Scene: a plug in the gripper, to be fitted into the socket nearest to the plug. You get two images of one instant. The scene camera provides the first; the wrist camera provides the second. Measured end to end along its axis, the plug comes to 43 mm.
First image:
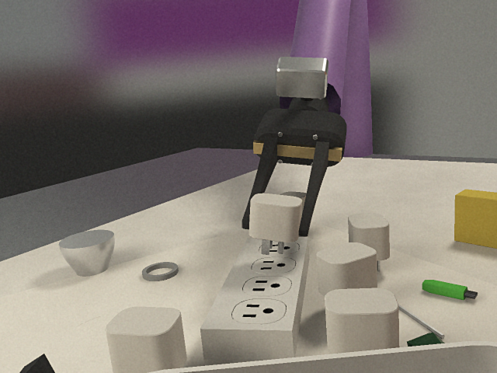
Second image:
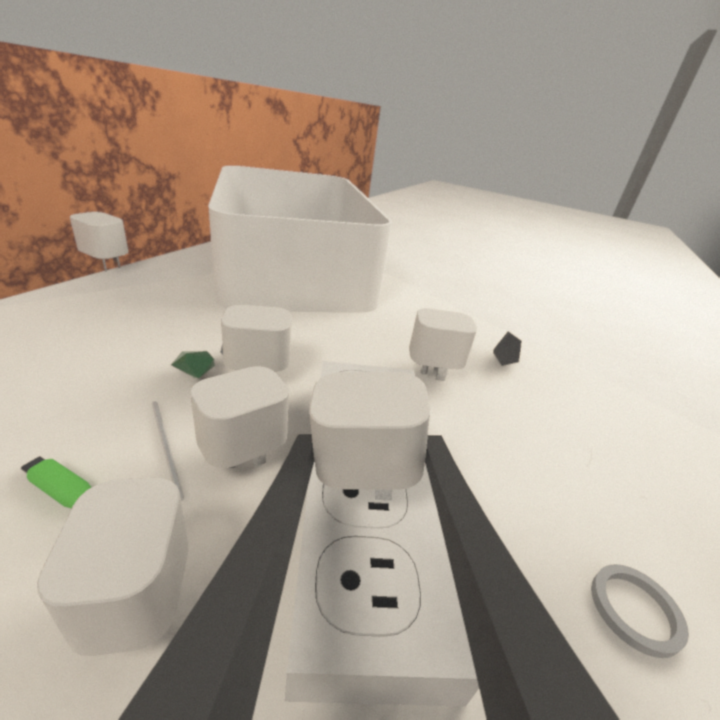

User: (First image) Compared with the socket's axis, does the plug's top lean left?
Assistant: no

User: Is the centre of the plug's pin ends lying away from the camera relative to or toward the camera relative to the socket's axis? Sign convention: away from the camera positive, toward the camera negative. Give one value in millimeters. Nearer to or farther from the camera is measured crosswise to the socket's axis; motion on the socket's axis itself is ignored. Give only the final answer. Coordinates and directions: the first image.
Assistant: 4

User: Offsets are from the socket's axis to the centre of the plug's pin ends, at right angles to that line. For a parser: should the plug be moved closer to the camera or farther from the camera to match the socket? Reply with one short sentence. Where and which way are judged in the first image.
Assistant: It should be moved closer to the camera.

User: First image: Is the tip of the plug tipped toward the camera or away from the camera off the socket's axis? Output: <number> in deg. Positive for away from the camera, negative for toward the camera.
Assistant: 1

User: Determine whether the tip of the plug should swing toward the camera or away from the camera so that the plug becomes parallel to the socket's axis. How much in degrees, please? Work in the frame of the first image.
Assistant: toward, 1°
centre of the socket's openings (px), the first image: (273, 265)
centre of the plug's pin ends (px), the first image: (273, 252)
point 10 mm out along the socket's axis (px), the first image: (272, 253)
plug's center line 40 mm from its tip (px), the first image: (276, 203)
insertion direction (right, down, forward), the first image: [0.09, 0.97, 0.24]
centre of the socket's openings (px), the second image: (365, 492)
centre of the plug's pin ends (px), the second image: (369, 485)
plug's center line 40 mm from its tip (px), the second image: (369, 404)
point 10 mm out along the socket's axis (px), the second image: (368, 475)
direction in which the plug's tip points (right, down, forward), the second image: [0.01, 0.84, 0.54]
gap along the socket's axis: 9 mm
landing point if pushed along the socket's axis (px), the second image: (366, 500)
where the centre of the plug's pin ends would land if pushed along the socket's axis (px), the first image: (273, 263)

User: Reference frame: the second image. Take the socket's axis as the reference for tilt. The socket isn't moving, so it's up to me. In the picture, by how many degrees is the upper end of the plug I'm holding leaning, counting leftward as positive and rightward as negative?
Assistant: 8°

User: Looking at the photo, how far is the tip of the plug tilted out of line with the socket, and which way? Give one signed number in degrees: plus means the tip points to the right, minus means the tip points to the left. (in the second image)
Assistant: 8°
